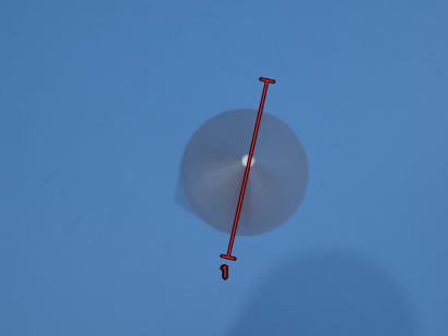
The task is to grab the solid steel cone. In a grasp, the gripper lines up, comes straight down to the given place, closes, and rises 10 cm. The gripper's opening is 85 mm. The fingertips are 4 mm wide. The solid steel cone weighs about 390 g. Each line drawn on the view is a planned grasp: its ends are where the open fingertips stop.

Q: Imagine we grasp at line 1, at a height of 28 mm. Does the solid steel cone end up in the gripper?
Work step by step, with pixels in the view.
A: Open fingertips: (228, 257) and (267, 80)
Way in: clear.
The fingers overlap it by 11 mm from their tips.
They meet a corner or a slope.
That's too steep for friction to hold.
Answer: No
